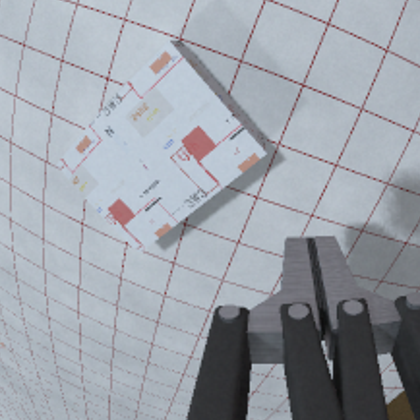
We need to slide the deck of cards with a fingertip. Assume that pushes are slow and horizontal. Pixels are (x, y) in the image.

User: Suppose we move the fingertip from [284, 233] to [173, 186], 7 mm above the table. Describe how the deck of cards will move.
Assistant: It slides, and turns clockwise by about 20° (seen from above).
